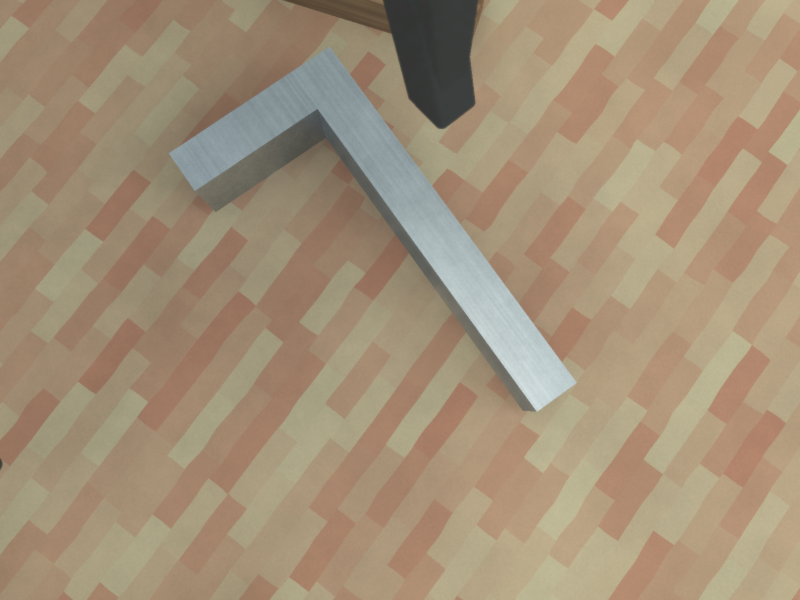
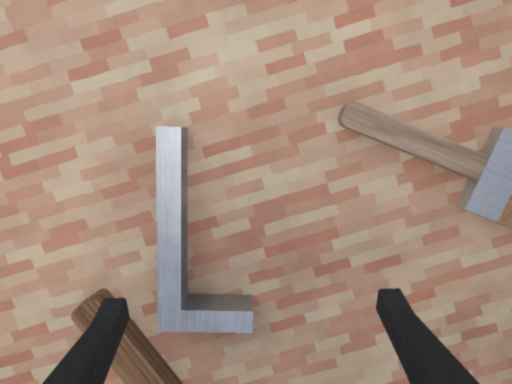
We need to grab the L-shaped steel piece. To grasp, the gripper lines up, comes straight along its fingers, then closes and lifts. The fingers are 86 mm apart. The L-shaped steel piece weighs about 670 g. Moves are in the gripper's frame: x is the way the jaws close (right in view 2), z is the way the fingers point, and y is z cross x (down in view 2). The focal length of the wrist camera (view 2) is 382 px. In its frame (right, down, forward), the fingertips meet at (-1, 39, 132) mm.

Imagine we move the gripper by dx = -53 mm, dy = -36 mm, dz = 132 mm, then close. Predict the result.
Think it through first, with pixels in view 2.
Open fingertips: (92, 121) and (231, 118)
Their height above the table: 34 mm
Way in: clear.
Between the pads: nothing. They close 18 mm to the side of it.
Answer: The fingers miss it, and close on air.

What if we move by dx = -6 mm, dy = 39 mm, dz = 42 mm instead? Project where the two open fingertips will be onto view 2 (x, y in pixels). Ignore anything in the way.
(152, 314) and (329, 307)

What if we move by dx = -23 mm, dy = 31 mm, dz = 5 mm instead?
(86, 363) and (307, 355)

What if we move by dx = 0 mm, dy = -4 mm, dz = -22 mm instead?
(105, 348) and (401, 338)
